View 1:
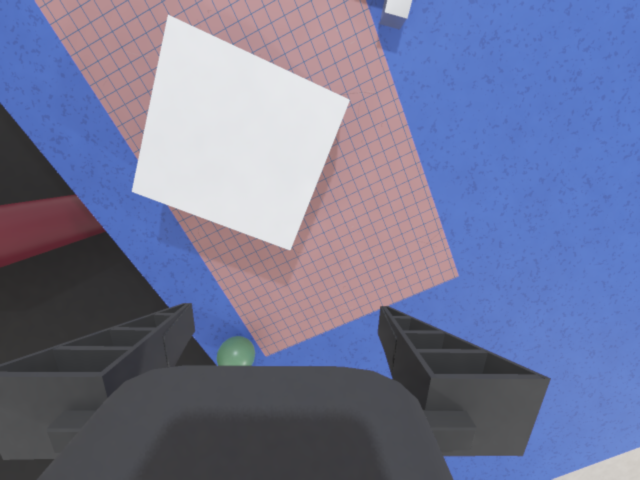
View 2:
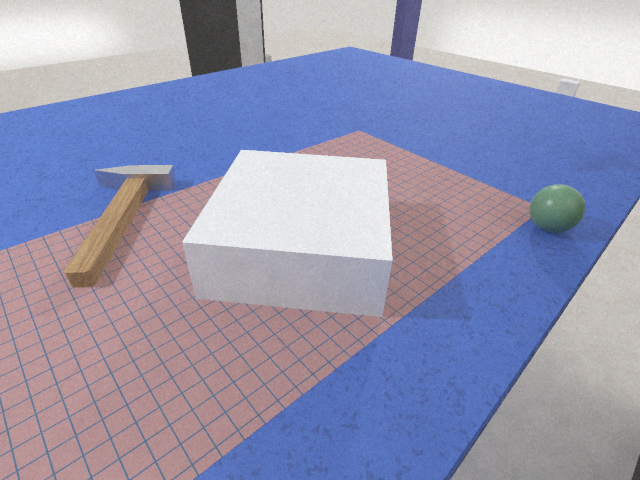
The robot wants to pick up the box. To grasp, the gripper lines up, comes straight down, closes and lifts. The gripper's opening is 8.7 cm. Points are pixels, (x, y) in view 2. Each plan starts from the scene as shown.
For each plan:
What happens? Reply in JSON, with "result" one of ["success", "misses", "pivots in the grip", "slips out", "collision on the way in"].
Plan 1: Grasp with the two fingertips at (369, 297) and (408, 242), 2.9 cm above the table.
{"result": "slips out"}
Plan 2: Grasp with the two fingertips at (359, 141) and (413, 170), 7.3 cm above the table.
{"result": "misses"}
